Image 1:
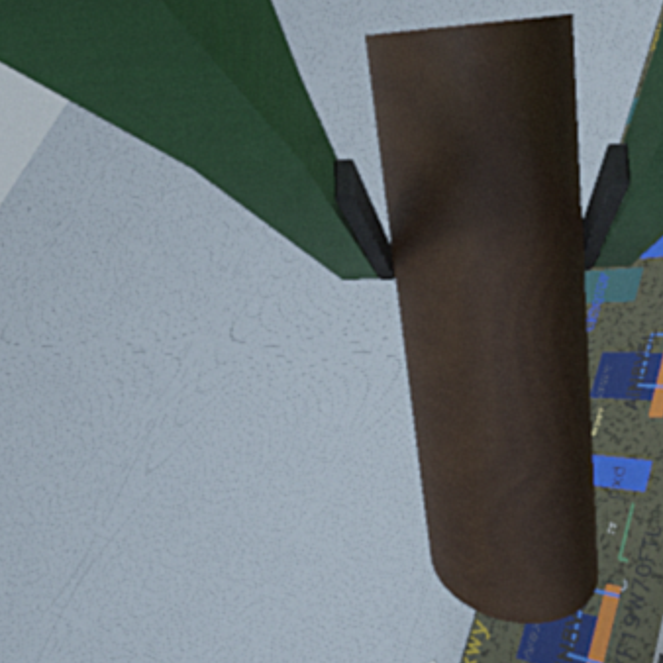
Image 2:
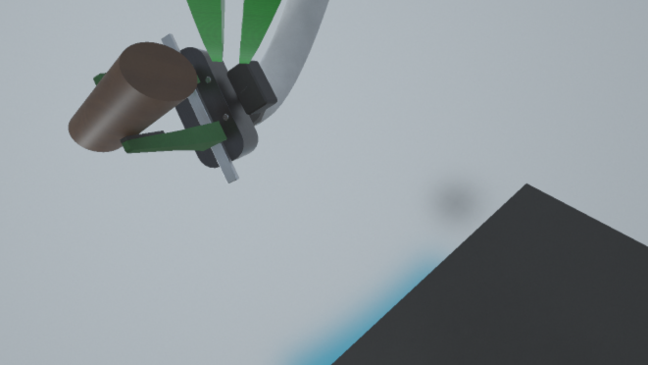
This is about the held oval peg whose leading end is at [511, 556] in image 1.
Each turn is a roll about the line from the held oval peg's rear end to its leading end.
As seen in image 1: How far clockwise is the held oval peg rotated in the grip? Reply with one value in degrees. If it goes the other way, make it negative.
-26

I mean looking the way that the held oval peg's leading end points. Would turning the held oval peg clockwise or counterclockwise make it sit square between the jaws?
Clockwise

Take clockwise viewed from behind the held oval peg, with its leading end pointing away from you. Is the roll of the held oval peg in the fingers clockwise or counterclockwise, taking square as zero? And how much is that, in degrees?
Counterclockwise, 26 degrees

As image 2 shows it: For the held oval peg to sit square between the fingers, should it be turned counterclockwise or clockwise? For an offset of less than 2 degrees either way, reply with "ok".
Counterclockwise
